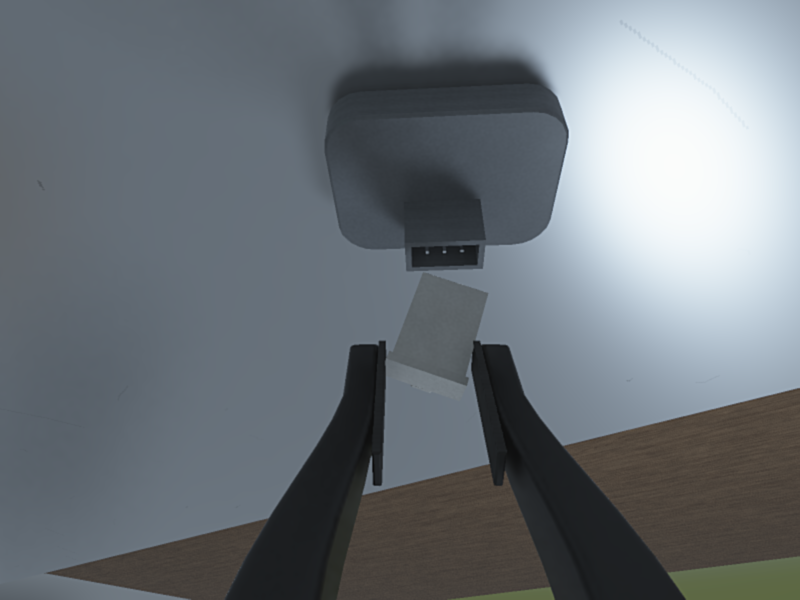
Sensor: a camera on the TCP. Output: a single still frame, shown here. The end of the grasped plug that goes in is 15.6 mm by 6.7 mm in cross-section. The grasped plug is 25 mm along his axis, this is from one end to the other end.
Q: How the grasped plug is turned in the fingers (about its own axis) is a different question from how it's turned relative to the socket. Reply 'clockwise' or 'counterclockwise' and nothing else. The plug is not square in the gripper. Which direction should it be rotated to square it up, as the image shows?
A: counterclockwise

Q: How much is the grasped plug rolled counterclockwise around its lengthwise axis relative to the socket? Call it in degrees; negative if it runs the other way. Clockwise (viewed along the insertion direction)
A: -10

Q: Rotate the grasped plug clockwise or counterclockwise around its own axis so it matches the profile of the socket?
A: counterclockwise

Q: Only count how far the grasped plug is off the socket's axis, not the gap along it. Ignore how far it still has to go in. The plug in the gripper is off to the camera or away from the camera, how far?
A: Away from the camera, 2 mm.

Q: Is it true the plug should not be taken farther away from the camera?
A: Yes

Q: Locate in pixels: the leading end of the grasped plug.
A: (453, 290)

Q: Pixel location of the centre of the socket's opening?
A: (444, 256)

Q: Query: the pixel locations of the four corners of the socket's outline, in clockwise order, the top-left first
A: (410, 247), (479, 244), (477, 265), (411, 267)

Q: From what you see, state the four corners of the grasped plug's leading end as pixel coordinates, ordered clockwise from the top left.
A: (423, 271), (488, 292), (481, 308), (419, 288)

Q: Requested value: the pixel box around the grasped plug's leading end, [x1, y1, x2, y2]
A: [419, 271, 488, 308]

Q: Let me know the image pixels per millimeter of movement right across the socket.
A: 4.2

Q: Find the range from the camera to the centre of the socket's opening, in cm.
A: 13.2 cm

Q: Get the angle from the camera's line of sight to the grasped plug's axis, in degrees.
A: 52

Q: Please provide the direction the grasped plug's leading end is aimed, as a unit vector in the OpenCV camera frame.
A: [0.30, -0.76, 0.58]

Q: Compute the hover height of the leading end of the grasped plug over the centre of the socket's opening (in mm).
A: 9

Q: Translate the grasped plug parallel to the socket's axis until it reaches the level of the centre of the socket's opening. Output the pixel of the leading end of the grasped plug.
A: (450, 260)

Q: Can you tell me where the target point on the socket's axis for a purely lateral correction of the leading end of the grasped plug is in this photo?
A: (446, 286)

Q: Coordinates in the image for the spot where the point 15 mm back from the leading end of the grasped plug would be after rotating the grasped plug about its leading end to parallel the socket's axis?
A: (457, 344)

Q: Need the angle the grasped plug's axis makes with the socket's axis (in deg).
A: 18
